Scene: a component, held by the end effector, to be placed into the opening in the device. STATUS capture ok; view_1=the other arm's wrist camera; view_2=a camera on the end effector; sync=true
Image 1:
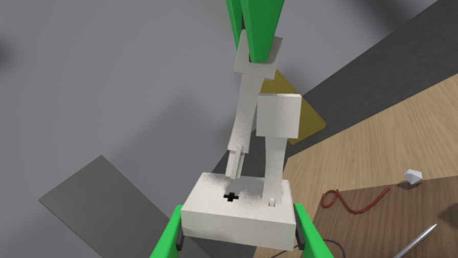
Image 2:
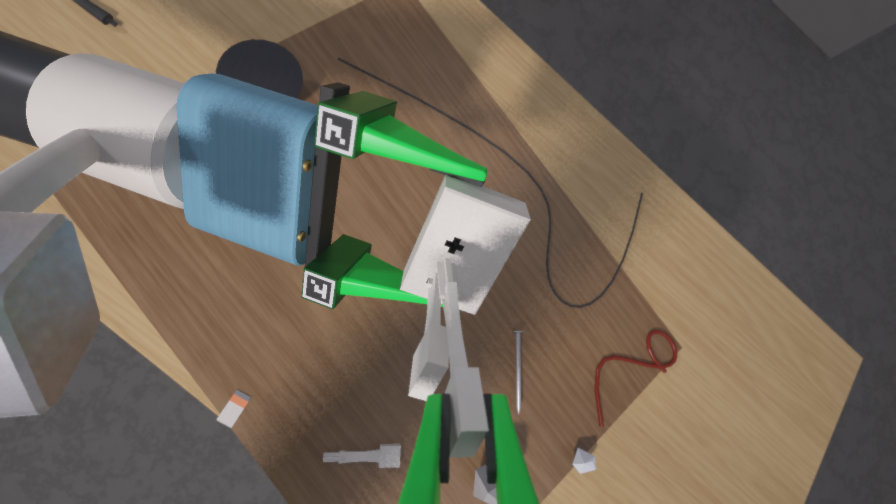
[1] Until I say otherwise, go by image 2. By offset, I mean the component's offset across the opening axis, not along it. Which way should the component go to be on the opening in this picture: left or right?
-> right
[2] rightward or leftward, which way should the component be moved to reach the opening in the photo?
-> rightward
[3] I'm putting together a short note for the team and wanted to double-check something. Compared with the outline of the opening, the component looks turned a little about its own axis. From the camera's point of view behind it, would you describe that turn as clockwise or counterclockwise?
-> Counterclockwise
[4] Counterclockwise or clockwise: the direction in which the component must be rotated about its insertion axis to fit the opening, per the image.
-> clockwise
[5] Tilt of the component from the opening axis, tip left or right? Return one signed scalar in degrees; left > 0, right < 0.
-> +6.9
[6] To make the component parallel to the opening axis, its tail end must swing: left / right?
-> left
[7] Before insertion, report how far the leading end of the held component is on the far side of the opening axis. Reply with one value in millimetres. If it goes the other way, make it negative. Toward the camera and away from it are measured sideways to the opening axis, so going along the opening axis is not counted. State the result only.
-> 0.0
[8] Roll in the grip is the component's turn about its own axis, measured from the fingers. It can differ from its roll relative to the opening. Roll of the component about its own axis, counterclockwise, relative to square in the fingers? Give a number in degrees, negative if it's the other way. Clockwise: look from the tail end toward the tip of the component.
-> -12.4
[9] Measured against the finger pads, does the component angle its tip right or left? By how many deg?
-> 6.2° left
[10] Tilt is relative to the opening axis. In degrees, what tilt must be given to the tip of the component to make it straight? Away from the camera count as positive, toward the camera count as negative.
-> +12.6°
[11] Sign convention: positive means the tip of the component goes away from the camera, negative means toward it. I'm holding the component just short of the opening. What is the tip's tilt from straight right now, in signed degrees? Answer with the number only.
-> -12.6
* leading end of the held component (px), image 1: (232, 176)
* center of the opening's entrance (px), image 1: (231, 196)
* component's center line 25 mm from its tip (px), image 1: (242, 126)
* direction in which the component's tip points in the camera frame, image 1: [-0.19, 0.97, 0.13]
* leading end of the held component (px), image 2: (446, 264)
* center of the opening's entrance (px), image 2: (454, 245)
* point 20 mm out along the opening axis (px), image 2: (453, 274)
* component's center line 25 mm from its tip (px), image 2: (452, 318)
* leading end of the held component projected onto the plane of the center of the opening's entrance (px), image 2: (446, 245)
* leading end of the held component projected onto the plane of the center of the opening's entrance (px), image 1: (232, 200)
